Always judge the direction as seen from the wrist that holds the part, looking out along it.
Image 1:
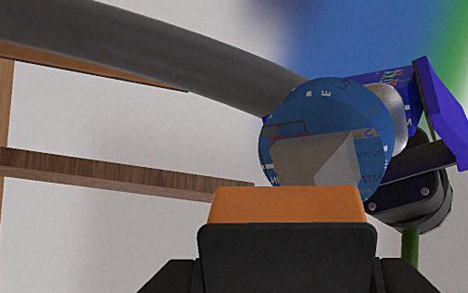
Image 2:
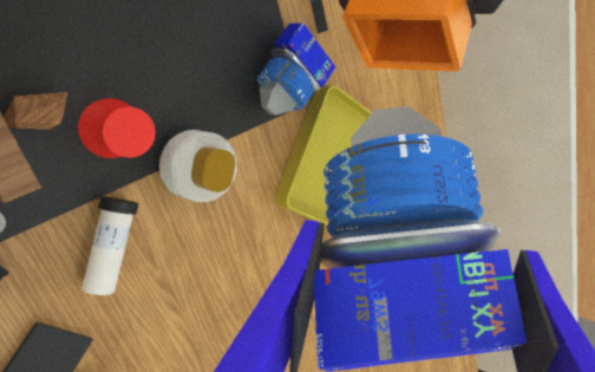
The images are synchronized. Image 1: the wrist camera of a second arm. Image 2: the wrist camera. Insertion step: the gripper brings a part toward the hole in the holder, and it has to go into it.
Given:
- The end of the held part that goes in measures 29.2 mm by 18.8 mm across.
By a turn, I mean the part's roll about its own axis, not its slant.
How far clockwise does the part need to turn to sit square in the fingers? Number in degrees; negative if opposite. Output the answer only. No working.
7
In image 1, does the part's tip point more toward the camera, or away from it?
Toward
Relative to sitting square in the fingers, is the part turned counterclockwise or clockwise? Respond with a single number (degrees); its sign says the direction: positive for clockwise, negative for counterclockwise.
-7
